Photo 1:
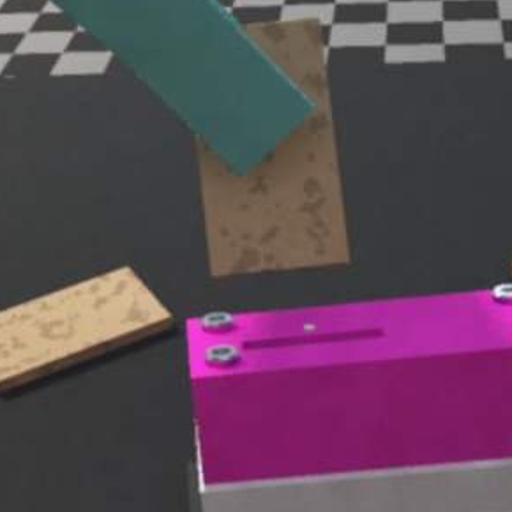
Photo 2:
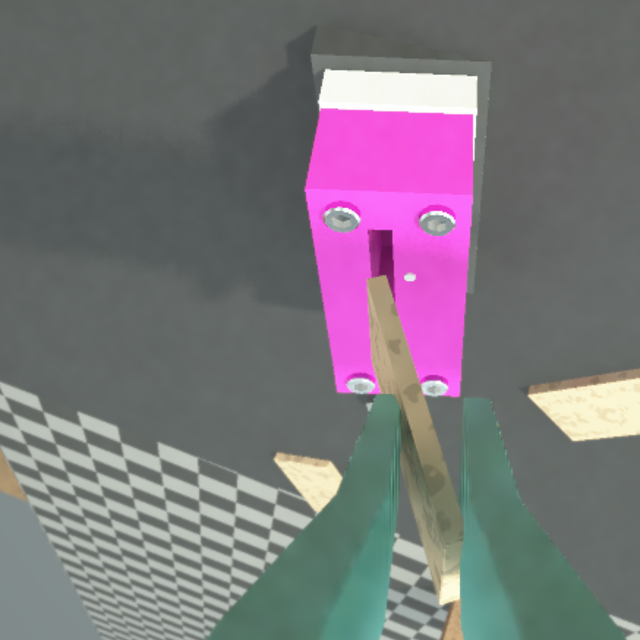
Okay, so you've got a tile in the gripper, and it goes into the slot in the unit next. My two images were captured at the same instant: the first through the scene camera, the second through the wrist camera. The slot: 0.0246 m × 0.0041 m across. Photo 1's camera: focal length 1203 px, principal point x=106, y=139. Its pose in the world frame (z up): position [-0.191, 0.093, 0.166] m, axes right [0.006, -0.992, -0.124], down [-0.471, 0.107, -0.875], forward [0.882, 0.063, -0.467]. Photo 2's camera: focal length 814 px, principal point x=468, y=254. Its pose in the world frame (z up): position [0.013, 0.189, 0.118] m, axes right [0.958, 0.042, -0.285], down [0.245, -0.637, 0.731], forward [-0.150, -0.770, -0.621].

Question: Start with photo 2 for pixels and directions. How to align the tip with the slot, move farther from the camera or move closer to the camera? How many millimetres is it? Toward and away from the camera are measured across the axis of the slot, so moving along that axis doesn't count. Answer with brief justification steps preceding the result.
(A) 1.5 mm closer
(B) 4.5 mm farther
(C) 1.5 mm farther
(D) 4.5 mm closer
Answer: Photo 2: tip at x=378, y=320, slot at x=382, y=275
Photo 1: tip at x=279, y=269, slot at x=312, y=339
Let g be the gap along the axis, d the offset away from photo 2's camera, and s the offset to the right in photo 2
s ≈ 0.0 mm
In photo 2 it looks 7.5 mm out along the axis: 0.79 g + 0.61 d = 7.5
In photo 1 it looks -4.5 mm across the axis (right is positive): 1.0 d + 0.01 s = -4.5
Solving: g = 13.0 mm, d = -4.5 mm
So: B
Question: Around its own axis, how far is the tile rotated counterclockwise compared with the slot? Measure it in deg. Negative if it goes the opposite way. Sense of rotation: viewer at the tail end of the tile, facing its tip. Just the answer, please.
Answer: -1
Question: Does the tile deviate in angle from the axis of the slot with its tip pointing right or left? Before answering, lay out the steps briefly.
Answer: Tip at x=378, y=320
30 mm back along its center line: x=427, y=486
If it were straight, that would be at x=360, y=495
The difference has a component of 66.0 px right
At about 7.06 px/mm, that's 66.0 / 7.06 = 9.3 mm
Its tail end leans asin(9.3 / 30) = 18° that way, so its tip points left
So: Left
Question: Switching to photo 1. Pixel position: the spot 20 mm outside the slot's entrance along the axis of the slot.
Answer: x=302, y=229
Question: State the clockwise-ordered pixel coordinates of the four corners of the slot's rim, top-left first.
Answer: x=240, y=341, x=381, y=328, x=386, y=336, x=242, y=350
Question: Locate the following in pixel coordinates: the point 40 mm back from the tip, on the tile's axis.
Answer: x=253, y=41
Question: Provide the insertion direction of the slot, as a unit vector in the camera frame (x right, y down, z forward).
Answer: [0.12, 0.97, 0.21]
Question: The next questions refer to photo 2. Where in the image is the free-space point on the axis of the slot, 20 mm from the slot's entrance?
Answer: x=372, y=371
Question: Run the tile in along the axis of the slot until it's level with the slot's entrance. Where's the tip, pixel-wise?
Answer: x=384, y=259
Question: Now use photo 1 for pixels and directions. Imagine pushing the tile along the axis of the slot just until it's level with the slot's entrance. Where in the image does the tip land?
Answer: x=286, y=340
